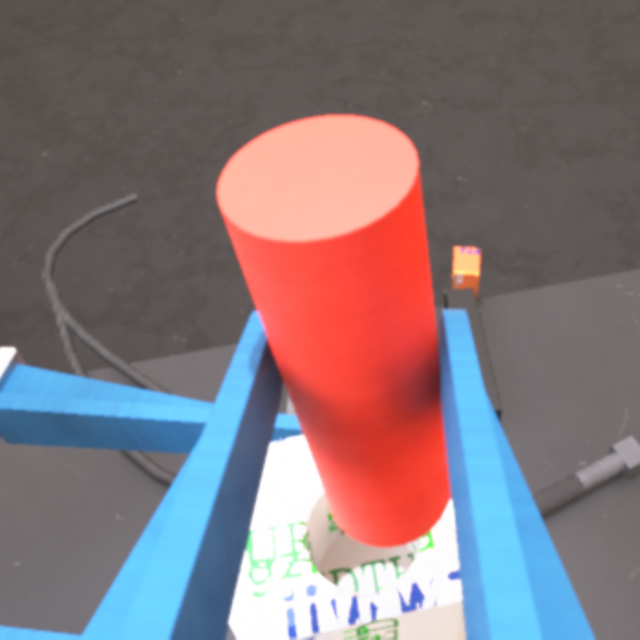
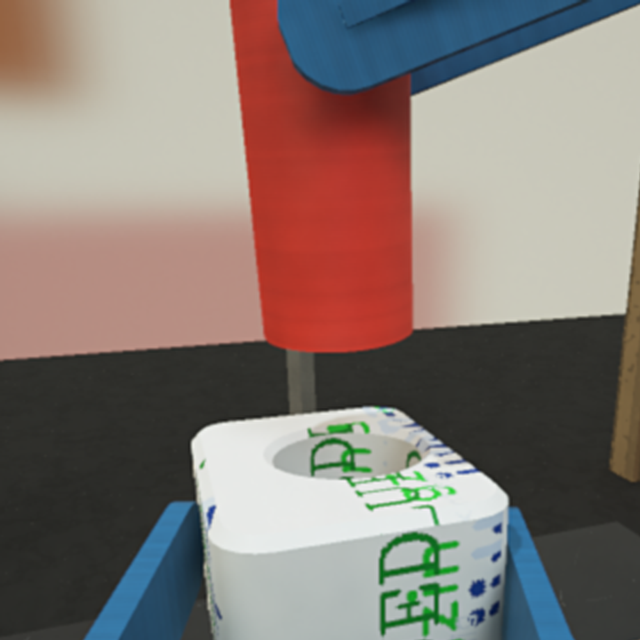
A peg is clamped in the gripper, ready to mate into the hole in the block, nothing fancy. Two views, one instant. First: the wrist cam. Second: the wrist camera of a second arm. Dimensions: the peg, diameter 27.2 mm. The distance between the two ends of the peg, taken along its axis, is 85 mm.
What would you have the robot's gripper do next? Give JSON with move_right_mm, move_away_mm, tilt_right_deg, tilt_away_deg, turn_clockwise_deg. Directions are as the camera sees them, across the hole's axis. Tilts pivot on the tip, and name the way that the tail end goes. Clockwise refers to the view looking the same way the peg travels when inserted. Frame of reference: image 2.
{"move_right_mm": 0.8, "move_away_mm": -6.0, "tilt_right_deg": 1, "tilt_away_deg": 7, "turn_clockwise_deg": 0}
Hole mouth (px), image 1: (363, 526)
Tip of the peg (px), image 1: (389, 482)
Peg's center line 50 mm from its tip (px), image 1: (355, 334)
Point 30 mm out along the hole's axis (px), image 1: (360, 463)
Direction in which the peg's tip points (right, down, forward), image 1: [0.10, 0.76, 0.64]
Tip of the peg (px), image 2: (338, 329)
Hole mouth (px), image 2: (347, 448)
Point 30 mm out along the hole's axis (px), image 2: (341, 282)
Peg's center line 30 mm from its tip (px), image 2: (328, 152)
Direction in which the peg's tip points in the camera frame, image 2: [0.03, 0.91, 0.41]
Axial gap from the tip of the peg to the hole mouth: 21.0 mm
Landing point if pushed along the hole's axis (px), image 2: (342, 438)
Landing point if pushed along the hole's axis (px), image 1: (389, 524)
